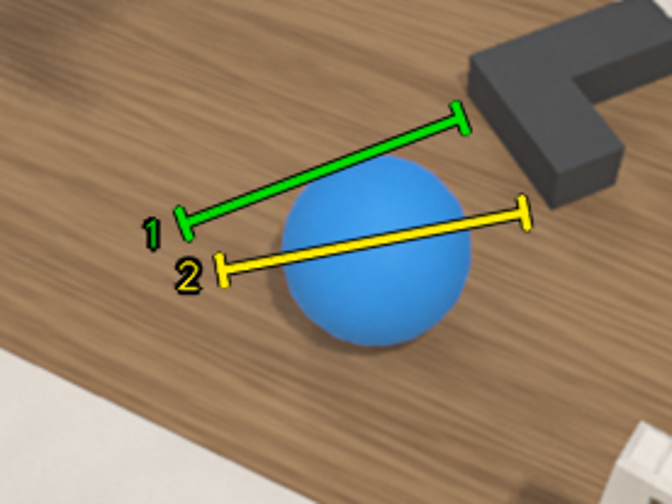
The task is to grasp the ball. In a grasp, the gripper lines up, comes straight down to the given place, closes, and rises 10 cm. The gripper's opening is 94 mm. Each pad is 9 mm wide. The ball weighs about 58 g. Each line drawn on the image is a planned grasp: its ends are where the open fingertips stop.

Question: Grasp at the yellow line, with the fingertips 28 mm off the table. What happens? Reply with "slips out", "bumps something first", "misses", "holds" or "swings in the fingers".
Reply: holds
